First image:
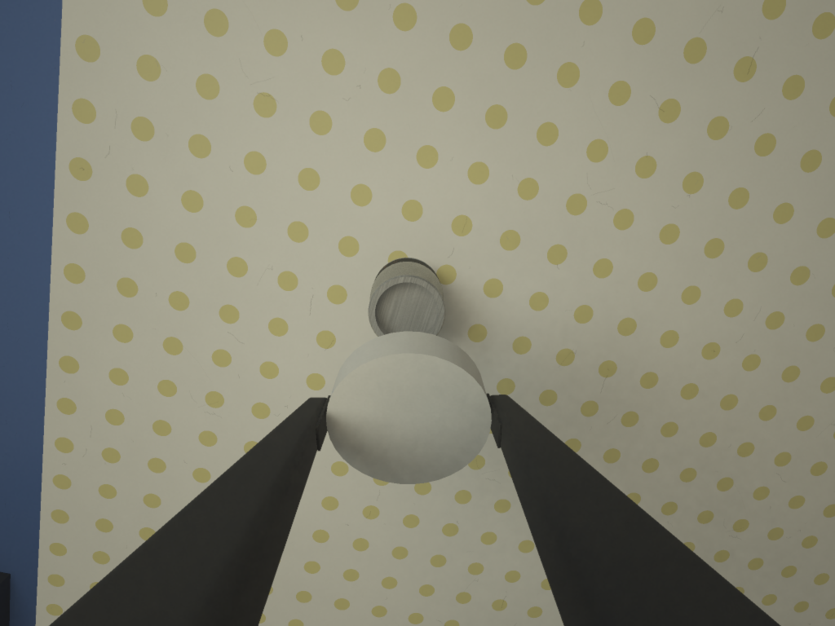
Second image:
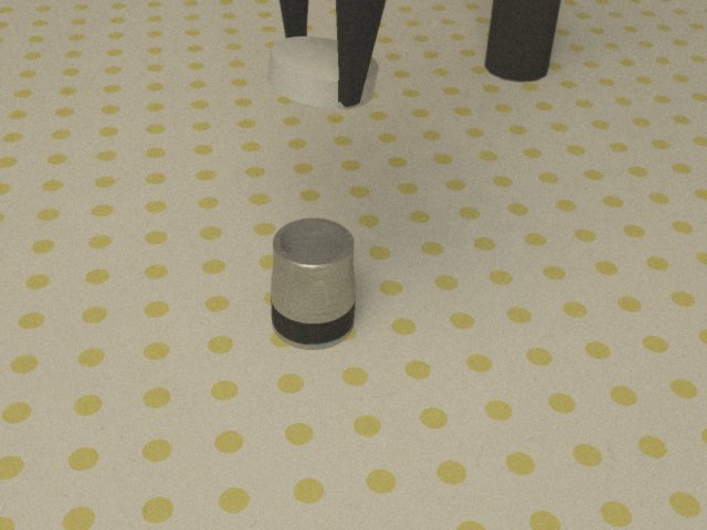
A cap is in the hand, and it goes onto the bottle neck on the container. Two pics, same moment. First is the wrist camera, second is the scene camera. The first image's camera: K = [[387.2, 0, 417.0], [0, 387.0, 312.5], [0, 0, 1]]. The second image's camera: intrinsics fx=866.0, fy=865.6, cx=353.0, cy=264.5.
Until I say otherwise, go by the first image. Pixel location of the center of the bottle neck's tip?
[407, 313]
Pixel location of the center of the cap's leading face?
[409, 397]
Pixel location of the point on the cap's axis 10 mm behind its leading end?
[409, 416]
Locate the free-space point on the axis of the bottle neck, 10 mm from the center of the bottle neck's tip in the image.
[407, 318]
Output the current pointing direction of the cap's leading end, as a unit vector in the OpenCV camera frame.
[-0.01, -0.42, 0.91]
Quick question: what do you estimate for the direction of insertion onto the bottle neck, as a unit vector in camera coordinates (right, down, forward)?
[-0.03, -0.27, 0.96]
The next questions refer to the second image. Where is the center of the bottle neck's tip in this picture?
[313, 240]
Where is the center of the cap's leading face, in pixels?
[320, 85]
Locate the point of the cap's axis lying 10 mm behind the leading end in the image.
[324, 65]
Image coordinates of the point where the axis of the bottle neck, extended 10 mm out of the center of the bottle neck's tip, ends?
[313, 225]
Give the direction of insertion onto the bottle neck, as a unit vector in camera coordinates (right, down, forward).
[-0.03, 0.78, 0.63]
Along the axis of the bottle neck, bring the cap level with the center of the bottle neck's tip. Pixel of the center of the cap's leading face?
[319, 238]
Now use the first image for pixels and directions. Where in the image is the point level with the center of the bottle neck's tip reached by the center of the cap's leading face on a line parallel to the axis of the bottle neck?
[408, 319]
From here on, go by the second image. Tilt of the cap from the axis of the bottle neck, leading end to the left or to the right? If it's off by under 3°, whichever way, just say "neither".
Left
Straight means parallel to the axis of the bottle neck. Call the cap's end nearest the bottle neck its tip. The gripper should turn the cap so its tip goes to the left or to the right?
So the tip goes to the right.
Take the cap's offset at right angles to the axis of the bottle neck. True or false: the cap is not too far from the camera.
False
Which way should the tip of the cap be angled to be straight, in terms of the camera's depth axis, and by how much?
Away from the camera, 3°
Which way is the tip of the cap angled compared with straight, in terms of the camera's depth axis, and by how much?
Toward the camera, 3°
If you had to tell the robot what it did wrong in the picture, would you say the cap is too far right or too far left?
I'd say it's too far right.
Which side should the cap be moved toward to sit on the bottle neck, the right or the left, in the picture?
left
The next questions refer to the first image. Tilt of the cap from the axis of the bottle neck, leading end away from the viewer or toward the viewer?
Toward
